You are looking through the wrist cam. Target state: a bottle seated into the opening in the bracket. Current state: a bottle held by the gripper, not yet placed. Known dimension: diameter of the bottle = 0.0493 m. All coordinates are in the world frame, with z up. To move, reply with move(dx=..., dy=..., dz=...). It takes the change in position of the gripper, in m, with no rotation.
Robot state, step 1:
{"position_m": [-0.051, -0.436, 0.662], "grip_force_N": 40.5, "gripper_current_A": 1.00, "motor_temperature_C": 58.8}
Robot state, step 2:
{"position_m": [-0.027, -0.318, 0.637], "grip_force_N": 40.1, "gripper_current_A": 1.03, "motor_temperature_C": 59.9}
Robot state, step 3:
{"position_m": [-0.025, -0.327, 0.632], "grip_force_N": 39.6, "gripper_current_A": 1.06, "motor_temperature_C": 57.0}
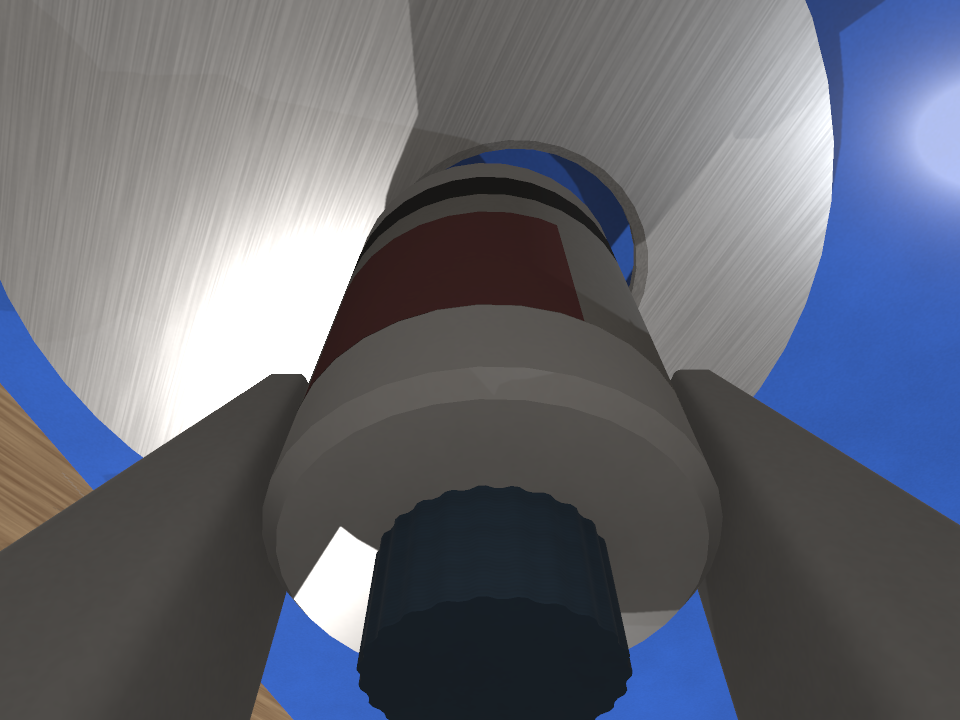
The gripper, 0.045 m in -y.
move(dx=0.000, dy=-0.045, dz=0.000)
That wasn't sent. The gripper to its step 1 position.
move(dx=-0.026, dy=-0.109, dz=0.030)
